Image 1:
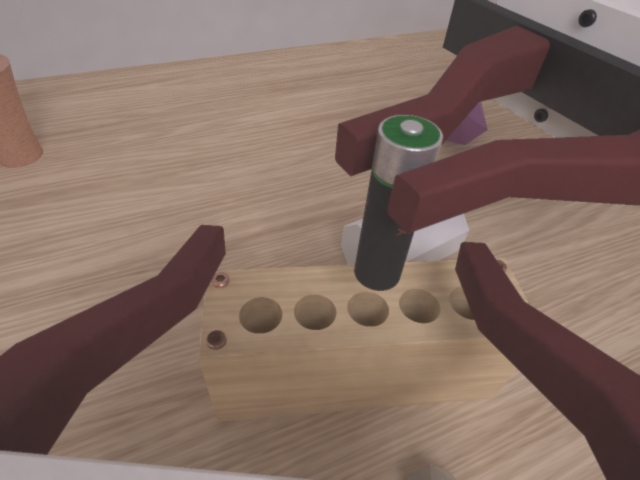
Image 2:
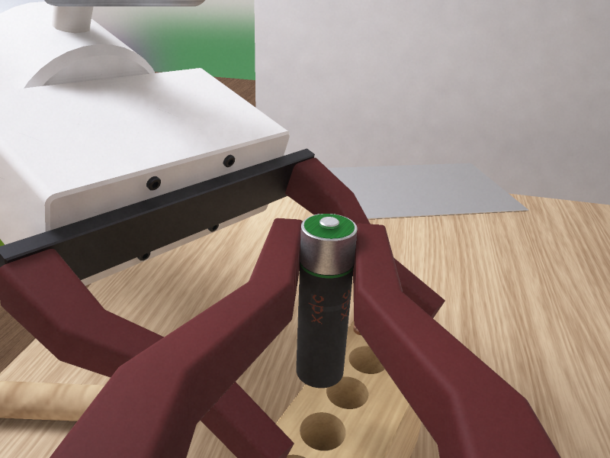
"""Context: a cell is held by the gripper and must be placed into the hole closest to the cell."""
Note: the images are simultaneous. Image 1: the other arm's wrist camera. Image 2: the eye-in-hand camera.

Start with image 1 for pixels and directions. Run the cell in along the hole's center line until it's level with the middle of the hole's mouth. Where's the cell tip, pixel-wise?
(366, 315)
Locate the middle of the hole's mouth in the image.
(368, 308)
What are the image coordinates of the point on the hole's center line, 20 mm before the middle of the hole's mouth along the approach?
(376, 272)
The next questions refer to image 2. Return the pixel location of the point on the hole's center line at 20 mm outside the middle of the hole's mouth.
(326, 385)
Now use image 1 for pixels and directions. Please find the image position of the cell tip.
(377, 272)
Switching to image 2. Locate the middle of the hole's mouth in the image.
(322, 430)
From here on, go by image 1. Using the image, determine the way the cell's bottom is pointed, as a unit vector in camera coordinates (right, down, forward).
[-0.05, 0.69, 0.72]
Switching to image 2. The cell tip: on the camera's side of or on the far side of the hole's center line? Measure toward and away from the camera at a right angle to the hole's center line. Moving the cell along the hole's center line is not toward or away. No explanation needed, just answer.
Far side
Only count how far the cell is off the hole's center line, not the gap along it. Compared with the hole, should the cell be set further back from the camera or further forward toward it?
Further forward
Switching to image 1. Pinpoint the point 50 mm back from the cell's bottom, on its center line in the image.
(411, 130)
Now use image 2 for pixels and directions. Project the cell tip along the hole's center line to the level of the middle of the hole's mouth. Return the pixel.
(316, 424)
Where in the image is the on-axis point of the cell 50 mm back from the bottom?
(329, 225)
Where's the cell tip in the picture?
(319, 371)
